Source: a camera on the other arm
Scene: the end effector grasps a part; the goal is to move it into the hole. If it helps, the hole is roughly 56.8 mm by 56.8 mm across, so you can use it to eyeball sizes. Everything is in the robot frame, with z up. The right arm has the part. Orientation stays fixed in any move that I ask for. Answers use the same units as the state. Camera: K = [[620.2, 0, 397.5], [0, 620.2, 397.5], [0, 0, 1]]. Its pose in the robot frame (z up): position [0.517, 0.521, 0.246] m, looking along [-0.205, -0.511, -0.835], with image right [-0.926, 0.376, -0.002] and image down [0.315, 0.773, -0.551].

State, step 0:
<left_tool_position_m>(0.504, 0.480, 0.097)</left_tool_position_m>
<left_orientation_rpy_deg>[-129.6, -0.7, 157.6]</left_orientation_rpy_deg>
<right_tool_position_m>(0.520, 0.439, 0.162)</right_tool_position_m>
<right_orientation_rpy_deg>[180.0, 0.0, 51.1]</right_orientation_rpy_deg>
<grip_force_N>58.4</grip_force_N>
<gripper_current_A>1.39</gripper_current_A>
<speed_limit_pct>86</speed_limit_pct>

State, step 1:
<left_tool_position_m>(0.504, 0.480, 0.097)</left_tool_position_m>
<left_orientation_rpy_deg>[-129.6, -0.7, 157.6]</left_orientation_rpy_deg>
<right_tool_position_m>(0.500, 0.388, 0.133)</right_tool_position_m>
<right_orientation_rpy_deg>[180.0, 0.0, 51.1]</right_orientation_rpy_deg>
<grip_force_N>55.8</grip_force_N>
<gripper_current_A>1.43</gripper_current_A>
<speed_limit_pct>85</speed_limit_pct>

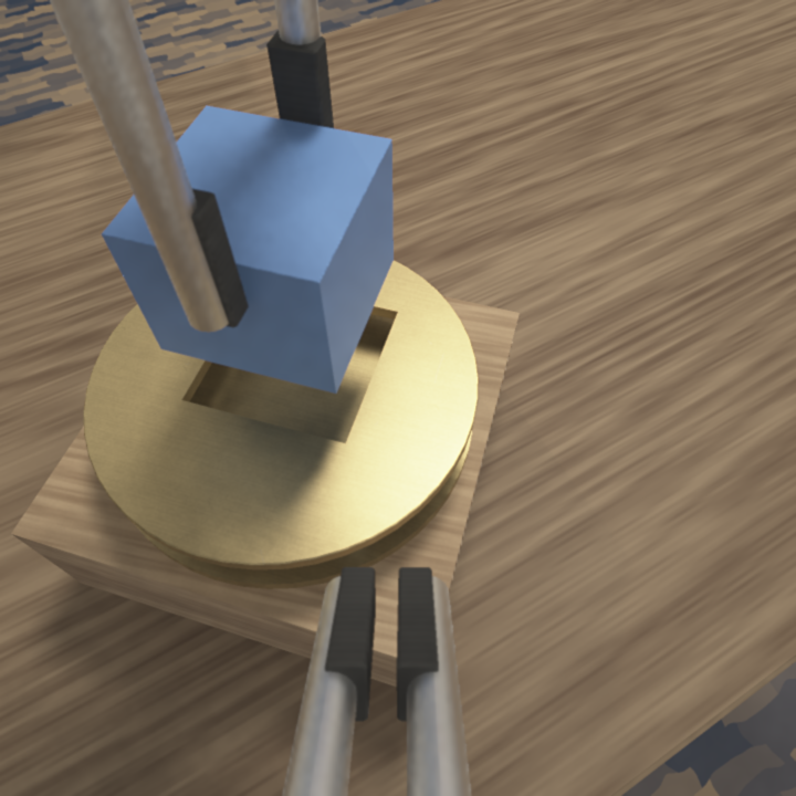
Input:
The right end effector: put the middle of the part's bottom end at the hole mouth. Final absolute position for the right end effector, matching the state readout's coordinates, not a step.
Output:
(0.500, 0.388, 0.107)
